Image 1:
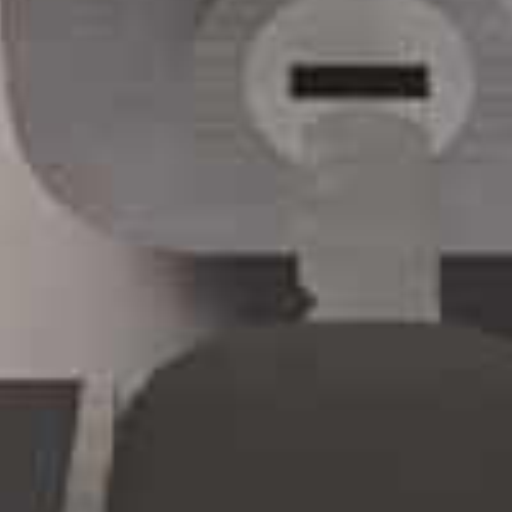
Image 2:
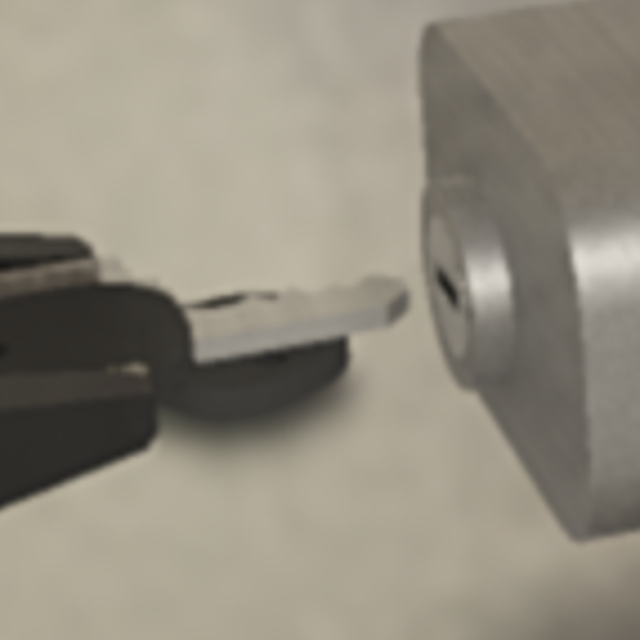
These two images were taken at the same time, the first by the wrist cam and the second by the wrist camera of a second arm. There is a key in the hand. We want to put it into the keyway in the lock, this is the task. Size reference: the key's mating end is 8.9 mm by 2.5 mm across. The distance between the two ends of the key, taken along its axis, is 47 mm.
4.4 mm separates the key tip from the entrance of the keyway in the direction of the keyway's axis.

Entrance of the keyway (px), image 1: (359,82)
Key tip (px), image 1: (358,120)
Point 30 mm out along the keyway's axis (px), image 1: (359,384)
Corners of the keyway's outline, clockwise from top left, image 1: (288,64), (430,64), (429,100), (289,100)
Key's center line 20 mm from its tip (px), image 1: (358,318)
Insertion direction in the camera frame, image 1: [0.00, -0.51, 0.86]
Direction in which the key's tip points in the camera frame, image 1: [0.00, -0.51, 0.86]
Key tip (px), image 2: (405,294)
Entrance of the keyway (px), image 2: (447,286)
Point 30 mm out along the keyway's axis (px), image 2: (156,338)
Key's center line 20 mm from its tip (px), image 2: (212,328)
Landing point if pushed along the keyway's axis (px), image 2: (447,286)
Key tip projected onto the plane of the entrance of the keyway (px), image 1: (358,82)
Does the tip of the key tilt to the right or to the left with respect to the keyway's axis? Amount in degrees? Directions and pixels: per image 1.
0°
